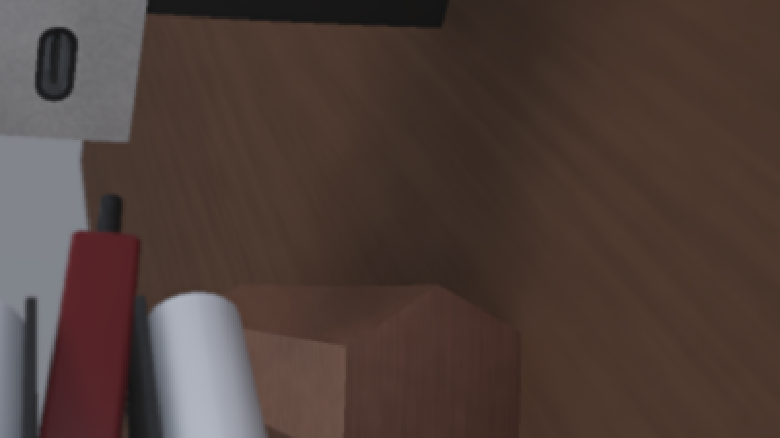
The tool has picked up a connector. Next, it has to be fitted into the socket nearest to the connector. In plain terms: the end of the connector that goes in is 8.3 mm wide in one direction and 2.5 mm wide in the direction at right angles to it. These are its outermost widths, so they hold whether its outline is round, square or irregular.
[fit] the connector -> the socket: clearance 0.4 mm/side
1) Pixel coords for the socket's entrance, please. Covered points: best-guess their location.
[56, 64]

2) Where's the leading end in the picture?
[111, 217]

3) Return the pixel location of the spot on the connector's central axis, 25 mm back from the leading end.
[85, 415]

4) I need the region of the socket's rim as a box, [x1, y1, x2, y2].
[42, 33, 70, 94]

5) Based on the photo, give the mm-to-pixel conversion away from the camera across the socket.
6.8

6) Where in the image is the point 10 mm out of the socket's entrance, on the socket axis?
[58, 101]

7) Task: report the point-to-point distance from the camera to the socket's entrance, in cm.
12.6 cm

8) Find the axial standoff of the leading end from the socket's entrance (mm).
27 mm

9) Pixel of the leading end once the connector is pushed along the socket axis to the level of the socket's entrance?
[95, 100]

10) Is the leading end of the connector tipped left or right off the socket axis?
right

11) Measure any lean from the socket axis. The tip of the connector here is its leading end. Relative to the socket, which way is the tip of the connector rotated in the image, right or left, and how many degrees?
Right, 10 degrees

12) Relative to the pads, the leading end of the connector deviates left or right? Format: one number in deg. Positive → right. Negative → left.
8

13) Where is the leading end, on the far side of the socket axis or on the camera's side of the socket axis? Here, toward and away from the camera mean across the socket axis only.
far side

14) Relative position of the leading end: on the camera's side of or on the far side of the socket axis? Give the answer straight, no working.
far side

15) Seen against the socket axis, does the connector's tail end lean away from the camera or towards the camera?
away

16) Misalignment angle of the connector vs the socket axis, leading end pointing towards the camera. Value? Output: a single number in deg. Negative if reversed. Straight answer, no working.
13
